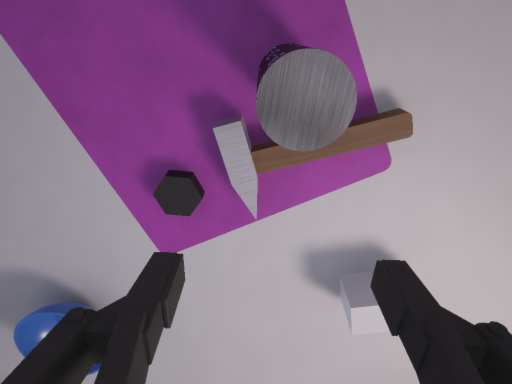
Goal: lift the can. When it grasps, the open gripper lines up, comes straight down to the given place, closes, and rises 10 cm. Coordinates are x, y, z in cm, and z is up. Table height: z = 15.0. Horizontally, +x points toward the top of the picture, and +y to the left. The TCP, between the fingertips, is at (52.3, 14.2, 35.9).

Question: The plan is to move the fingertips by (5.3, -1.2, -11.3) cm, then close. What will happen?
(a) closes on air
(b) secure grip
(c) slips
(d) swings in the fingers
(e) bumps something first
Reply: b

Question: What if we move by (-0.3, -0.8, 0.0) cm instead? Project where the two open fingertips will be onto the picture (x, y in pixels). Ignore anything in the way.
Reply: (205, 273) and (391, 279)

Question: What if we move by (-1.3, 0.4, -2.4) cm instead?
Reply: (190, 253) and (343, 259)

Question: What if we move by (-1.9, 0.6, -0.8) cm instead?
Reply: (178, 288) and (345, 294)

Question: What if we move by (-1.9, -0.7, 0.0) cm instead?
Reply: (205, 304) and (381, 310)
